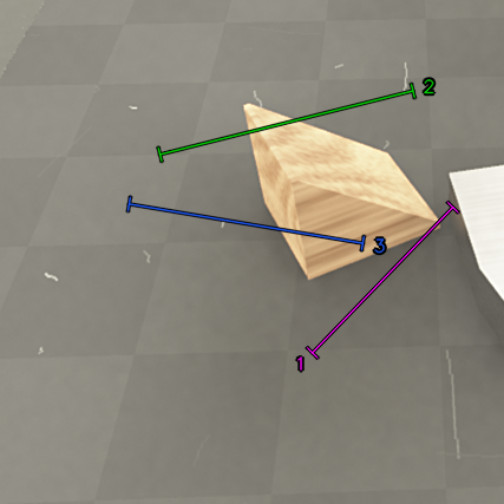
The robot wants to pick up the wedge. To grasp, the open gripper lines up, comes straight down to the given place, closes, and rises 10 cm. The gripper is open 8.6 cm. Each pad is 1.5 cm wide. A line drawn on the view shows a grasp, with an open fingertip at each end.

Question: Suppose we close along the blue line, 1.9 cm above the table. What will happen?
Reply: It slips out as the fingers close.
